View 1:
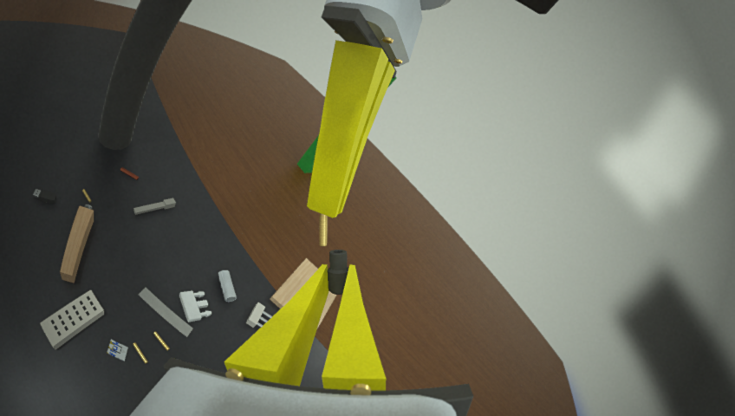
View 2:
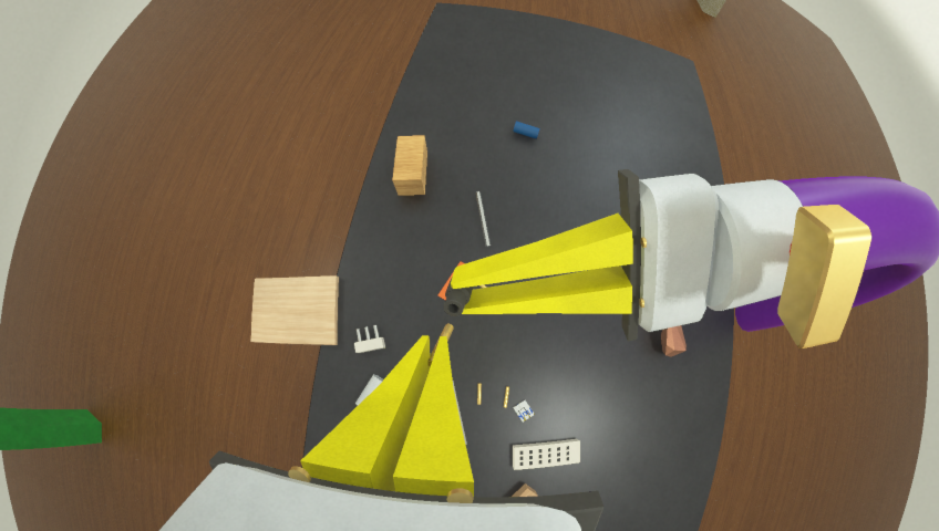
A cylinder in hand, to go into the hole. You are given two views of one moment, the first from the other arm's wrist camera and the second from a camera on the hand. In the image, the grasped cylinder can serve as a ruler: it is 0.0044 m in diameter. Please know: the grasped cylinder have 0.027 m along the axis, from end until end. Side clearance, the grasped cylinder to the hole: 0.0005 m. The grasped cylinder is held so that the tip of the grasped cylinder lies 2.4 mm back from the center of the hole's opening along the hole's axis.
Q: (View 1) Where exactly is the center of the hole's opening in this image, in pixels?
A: (338, 251)
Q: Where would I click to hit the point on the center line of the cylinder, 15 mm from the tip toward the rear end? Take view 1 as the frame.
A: (323, 219)
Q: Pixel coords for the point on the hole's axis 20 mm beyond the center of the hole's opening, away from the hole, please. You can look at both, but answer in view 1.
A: (336, 215)
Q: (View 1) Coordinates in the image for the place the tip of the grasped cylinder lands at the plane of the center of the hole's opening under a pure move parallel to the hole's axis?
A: (323, 249)
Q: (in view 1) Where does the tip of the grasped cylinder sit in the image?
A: (323, 245)
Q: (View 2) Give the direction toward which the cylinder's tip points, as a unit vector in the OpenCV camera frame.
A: [0.25, -0.47, 0.85]
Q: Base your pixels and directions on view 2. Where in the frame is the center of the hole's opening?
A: (453, 308)
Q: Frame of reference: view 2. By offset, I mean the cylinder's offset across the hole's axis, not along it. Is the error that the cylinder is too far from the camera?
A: Yes
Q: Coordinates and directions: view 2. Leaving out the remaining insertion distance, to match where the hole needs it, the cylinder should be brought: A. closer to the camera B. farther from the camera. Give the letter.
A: A
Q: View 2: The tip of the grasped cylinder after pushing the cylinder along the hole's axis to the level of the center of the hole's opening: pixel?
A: (450, 323)
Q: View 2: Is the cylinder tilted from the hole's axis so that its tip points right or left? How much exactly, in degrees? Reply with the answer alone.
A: Right, 5 degrees
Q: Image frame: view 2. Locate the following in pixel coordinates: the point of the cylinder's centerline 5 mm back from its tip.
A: (446, 333)
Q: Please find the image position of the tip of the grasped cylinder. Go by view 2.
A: (449, 326)
